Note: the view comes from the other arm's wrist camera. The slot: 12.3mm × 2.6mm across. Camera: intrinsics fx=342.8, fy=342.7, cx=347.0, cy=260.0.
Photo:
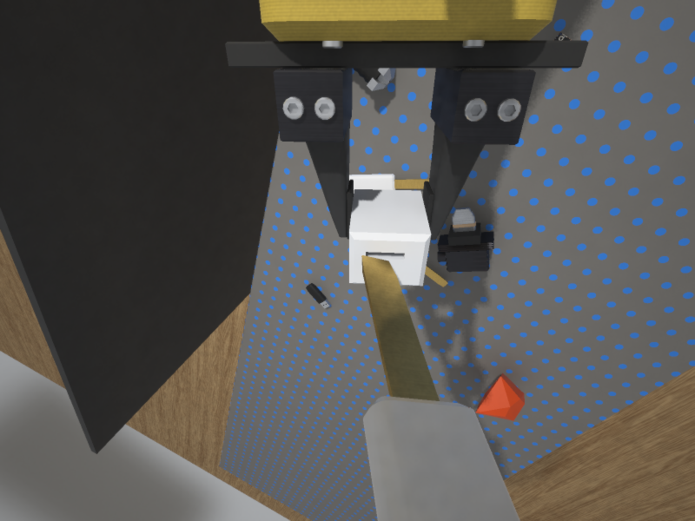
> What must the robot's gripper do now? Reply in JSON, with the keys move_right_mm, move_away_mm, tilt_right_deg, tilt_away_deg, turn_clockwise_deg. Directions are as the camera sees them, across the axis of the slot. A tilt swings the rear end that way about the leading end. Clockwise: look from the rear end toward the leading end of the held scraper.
{"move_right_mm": 3.1, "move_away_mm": 0.3, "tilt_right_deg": -10, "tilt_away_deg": -2, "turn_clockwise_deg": -20}
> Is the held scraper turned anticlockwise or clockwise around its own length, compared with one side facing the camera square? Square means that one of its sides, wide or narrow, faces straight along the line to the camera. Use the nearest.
Clockwise
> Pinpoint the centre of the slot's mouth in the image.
[385, 255]
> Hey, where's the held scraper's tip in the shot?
[375, 258]
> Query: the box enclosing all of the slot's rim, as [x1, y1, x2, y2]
[365, 251, 404, 259]
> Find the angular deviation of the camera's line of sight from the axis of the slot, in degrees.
36
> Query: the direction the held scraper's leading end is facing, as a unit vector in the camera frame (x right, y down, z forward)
[-0.11, -0.61, 0.79]
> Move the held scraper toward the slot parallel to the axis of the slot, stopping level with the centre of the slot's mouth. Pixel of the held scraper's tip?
[375, 255]
